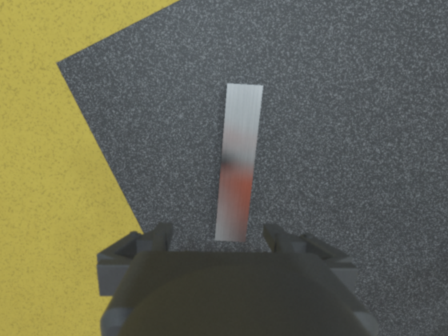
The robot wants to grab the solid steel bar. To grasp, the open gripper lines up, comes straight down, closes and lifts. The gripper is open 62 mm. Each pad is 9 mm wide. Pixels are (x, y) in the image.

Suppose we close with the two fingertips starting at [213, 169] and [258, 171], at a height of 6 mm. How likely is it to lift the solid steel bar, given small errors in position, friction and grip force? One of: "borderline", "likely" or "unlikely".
likely
